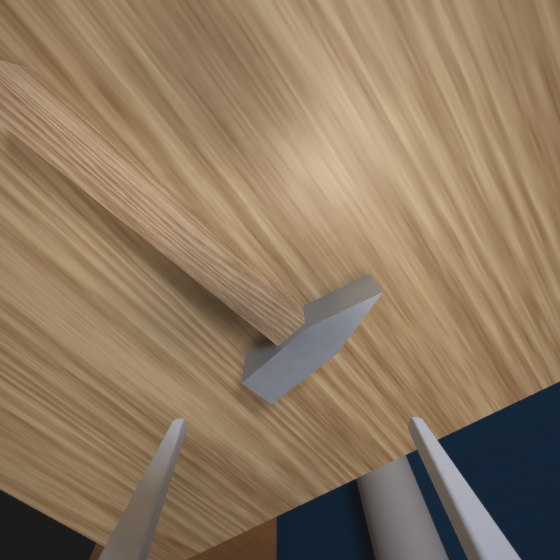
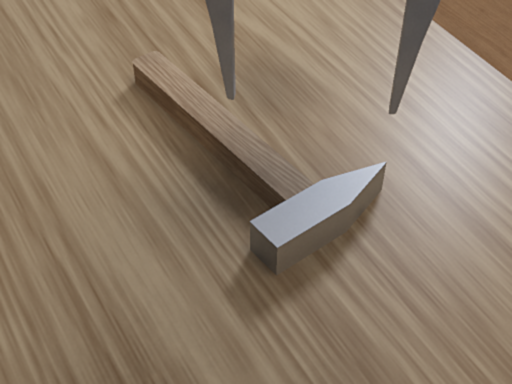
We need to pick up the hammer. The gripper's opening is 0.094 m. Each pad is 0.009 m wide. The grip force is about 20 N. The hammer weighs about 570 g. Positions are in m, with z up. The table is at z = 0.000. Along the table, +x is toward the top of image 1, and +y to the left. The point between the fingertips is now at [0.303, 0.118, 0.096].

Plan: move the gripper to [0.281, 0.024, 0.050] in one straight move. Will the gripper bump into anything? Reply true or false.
false
